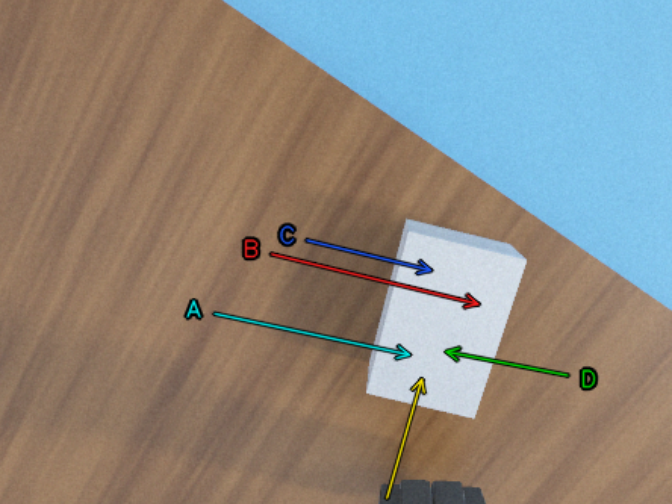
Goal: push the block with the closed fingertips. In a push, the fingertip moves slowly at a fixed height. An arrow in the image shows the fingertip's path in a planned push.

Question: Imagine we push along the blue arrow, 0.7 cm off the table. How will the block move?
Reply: It slides, and turns clockwise by about 40° (seen from above).
